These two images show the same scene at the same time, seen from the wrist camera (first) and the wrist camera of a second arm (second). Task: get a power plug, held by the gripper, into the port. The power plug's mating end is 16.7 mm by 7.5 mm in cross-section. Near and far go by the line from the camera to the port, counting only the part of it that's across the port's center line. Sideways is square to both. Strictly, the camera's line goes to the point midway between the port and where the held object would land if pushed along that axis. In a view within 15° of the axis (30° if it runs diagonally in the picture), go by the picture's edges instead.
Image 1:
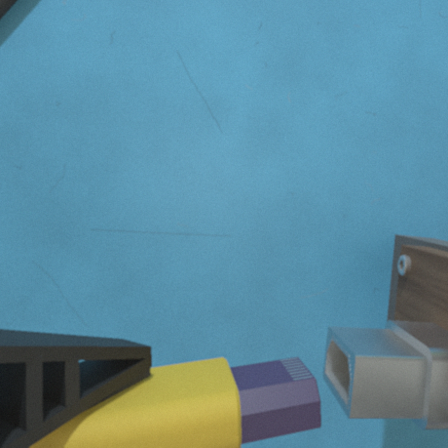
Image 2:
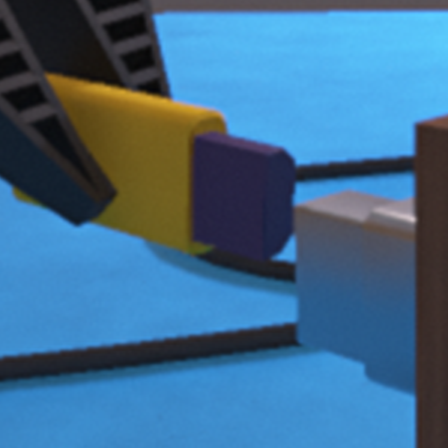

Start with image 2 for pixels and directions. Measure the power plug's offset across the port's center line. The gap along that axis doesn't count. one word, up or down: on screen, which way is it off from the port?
up
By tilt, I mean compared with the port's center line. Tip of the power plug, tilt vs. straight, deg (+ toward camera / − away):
-10°
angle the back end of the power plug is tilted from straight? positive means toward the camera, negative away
+10°
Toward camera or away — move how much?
4.0 mm away from the camera.
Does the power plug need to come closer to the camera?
No.
